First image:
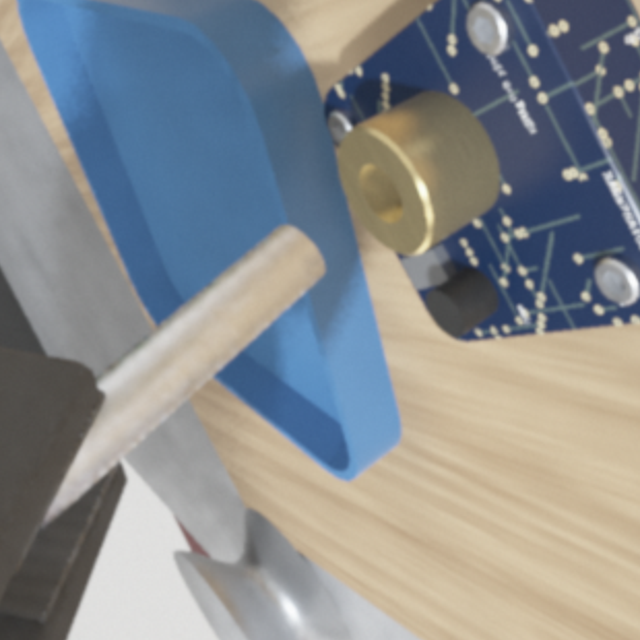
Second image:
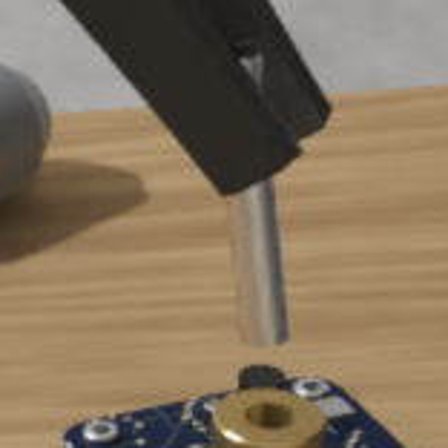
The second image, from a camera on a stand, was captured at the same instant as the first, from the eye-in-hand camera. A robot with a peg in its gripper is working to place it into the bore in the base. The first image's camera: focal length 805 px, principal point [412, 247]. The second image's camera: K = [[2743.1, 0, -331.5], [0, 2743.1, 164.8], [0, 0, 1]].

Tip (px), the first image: [300, 251]
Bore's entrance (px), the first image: [380, 194]
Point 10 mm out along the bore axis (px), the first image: [307, 235]
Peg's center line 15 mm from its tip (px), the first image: [186, 349]
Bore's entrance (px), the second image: [269, 415]
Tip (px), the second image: [264, 338]
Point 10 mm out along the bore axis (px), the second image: [273, 352]
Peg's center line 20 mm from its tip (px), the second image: [250, 200]
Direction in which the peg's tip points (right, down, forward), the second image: [0.16, 0.94, 0.30]
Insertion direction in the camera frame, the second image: [0.04, 0.90, 0.44]
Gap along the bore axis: 1.19 cm
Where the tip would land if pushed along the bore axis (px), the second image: [260, 413]
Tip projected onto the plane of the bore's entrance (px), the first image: [388, 200]
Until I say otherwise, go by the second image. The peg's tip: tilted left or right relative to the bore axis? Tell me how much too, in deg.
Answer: 8° right
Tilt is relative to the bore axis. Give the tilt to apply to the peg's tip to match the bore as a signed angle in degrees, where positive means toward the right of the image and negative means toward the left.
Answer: -8°
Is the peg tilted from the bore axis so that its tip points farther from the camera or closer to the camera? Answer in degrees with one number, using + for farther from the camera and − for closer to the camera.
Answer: -6
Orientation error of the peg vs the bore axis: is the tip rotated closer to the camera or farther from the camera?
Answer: Closer
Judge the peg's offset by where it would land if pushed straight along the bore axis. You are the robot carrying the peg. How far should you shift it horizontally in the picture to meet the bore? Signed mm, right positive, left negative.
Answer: +1.3 mm
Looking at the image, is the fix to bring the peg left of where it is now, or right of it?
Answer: The fix is to bring it right.
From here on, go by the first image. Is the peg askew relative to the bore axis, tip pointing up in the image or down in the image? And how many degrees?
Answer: 10° up
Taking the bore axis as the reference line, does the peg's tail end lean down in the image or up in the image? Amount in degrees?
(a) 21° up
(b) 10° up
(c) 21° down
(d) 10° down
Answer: d
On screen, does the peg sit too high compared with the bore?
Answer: No
